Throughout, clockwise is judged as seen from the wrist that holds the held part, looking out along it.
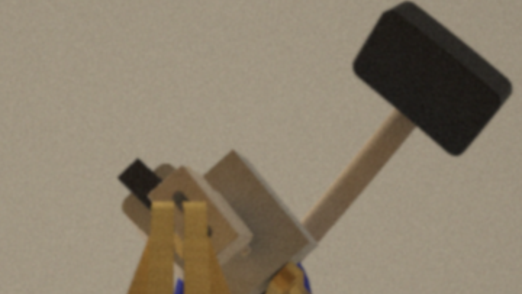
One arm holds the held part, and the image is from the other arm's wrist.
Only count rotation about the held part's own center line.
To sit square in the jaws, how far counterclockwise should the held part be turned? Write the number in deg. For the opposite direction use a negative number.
-7.9
